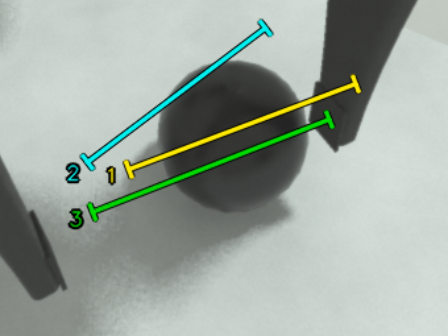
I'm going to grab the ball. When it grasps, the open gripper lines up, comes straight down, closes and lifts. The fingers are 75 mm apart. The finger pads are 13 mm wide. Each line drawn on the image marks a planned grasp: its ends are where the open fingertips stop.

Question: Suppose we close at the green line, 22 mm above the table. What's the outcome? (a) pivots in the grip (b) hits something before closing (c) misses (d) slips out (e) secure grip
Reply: e
